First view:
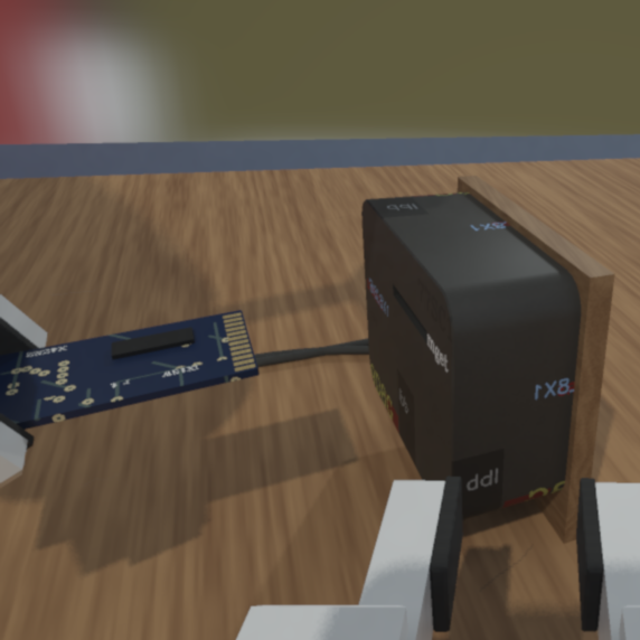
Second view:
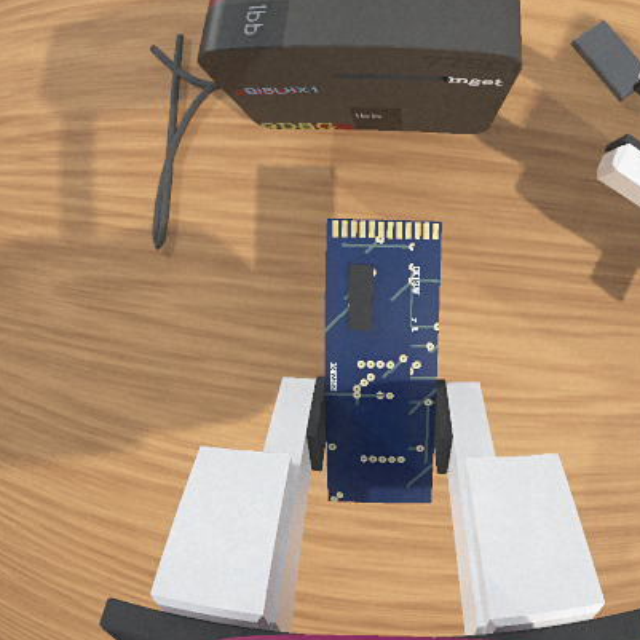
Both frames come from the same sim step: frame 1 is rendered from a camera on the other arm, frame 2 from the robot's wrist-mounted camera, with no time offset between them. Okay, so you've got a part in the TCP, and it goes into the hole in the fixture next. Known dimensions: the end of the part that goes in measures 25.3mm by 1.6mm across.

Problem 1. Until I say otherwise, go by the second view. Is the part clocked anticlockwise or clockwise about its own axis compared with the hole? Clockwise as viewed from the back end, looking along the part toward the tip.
clockwise

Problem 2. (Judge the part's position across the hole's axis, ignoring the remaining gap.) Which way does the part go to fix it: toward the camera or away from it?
Toward the camera, 0.7 mm.

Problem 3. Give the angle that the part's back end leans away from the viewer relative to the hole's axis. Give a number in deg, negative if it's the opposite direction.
4

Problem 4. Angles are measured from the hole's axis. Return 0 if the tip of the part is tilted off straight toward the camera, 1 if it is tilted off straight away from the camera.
0
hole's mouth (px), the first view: [408, 312]
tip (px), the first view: [250, 340]
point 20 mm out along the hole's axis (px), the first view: [318, 325]
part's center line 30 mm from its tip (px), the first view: [77, 376]
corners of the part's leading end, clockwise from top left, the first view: [241, 309], [258, 368], [259, 375], [243, 315]
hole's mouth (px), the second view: [389, 76]
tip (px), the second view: [384, 220]
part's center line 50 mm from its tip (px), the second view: [380, 436]
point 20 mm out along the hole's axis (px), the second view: [384, 158]
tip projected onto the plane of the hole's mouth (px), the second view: [392, 78]
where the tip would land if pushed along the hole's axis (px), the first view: [409, 316]

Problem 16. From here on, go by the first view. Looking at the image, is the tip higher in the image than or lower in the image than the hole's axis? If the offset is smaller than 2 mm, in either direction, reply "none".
none

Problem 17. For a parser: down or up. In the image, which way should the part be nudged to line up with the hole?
up
